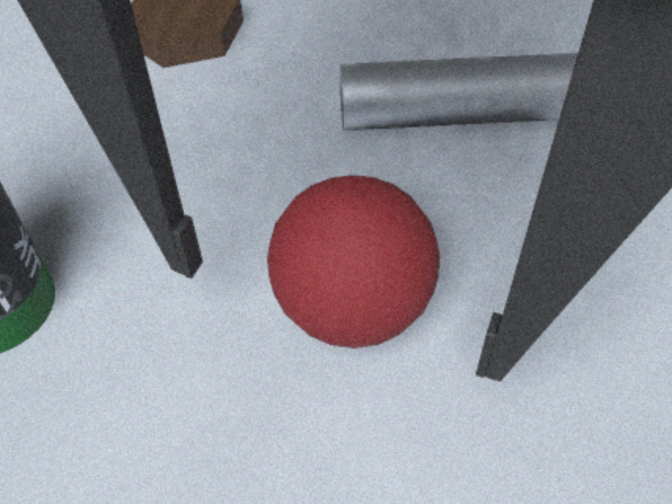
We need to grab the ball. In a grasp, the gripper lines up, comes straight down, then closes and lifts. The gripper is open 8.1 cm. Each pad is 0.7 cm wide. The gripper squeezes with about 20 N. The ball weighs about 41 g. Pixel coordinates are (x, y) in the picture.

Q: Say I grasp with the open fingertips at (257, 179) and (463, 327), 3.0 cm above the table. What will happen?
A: It's held firmly, and lifts cleanly.
